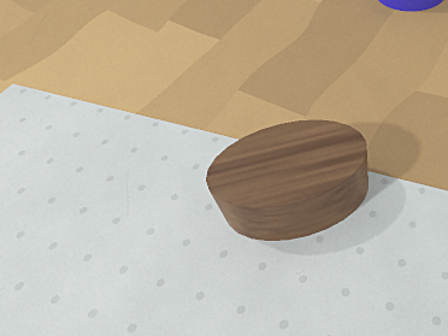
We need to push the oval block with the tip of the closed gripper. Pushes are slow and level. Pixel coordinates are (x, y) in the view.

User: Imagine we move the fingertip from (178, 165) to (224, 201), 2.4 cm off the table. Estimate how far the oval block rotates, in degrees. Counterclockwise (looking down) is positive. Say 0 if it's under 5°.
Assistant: 23
